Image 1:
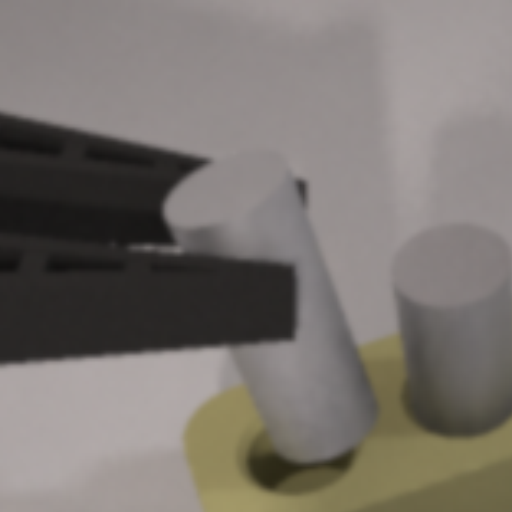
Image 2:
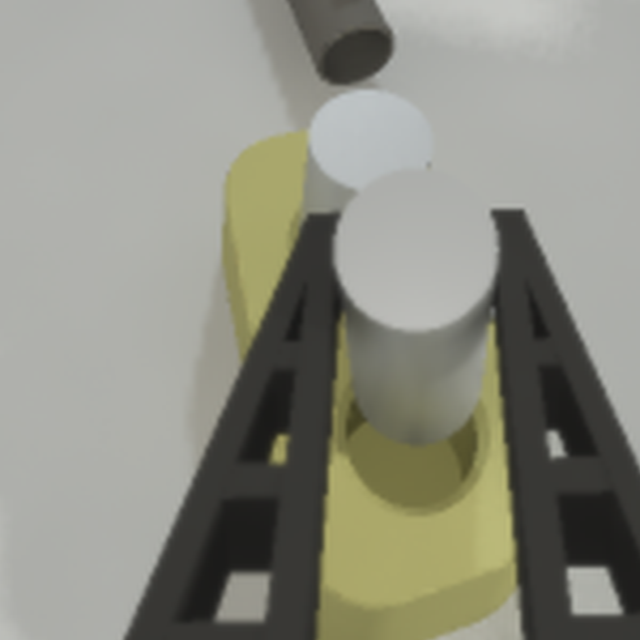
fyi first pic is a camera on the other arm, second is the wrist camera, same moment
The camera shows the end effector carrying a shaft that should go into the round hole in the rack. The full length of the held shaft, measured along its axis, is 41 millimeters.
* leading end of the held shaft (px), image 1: [325, 424]
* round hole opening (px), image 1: [298, 446]
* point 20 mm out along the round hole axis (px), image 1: [272, 354]
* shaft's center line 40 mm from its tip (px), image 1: [228, 196]
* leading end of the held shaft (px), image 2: [417, 370]
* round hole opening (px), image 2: [412, 427]
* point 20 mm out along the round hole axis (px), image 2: [432, 351]
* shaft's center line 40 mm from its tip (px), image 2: [416, 249]
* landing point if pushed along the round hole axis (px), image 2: [413, 387]
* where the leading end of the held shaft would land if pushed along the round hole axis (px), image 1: [330, 443]
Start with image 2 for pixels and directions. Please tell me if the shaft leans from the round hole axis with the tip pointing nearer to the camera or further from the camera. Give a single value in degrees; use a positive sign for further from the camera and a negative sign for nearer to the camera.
+11.5
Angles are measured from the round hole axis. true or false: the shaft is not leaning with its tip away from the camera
false
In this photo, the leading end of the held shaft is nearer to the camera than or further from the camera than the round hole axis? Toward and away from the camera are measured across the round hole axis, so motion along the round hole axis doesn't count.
further
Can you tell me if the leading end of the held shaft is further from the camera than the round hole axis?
yes
